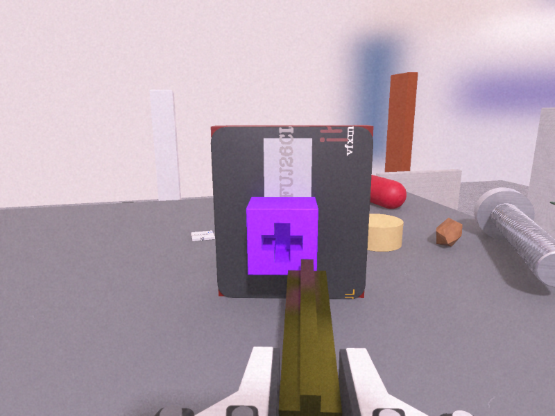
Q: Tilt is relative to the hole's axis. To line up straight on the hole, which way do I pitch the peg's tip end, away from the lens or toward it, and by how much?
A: Away from the lens, 6.5°

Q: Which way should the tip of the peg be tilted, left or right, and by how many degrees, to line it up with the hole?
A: Left, 1.6 degrees

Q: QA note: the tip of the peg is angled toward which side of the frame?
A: Right

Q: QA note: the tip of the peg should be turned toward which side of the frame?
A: Left

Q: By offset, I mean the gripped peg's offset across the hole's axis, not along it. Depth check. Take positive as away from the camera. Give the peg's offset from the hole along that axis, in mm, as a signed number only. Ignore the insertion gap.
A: +14

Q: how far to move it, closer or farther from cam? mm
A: closer, 14 mm

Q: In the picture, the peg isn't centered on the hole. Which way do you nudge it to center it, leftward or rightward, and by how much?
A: Leftward, 11 mm

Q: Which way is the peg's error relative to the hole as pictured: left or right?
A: Right

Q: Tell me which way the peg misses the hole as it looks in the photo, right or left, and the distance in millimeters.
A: Right, 11 millimeters
